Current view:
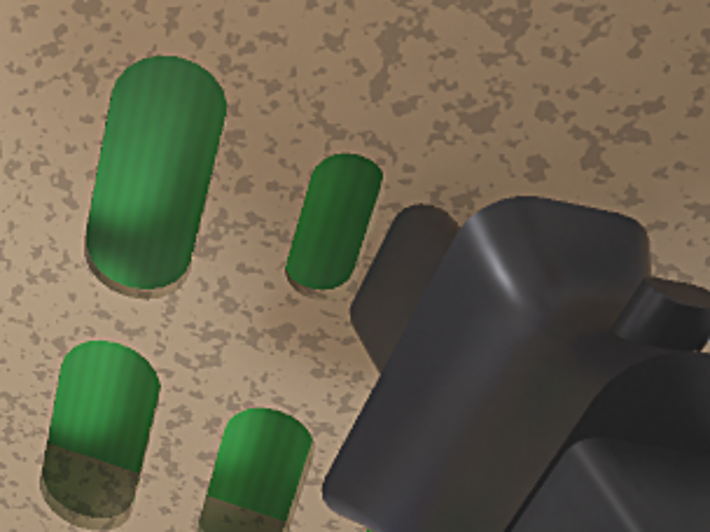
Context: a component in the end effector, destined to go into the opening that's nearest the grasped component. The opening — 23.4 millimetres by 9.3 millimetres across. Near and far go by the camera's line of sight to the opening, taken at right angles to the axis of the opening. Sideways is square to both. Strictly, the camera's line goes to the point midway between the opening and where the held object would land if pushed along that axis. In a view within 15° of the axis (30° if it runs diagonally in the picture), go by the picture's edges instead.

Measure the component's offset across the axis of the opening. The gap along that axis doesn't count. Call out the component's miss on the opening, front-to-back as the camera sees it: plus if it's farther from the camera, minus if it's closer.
+3.5 mm
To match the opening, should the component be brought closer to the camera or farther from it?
Closer
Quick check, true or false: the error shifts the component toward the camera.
False
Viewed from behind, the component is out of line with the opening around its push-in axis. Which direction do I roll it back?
Counterclockwise
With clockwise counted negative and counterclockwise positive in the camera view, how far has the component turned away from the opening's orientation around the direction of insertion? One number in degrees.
-6.7°
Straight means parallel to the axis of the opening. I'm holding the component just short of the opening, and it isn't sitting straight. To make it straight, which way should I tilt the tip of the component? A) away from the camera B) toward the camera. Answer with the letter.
A
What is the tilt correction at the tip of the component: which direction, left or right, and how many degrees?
Right, 13.1°
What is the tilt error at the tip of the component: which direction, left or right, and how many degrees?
Left, 13.1°
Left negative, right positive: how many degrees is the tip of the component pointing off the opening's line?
-13.1°
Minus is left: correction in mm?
-6.0 mm
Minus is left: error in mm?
6.0 mm
